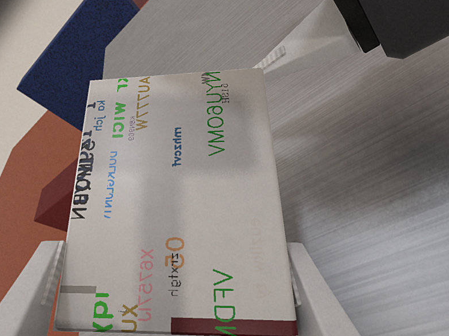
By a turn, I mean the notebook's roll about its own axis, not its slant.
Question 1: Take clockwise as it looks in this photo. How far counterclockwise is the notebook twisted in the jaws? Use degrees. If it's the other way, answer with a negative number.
+8
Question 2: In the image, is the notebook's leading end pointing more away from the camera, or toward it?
Away
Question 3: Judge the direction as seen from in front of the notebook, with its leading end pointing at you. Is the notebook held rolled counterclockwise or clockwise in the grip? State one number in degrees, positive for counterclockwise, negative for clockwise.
-8
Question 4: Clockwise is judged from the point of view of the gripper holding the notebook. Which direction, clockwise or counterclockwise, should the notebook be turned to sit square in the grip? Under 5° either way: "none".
Clockwise
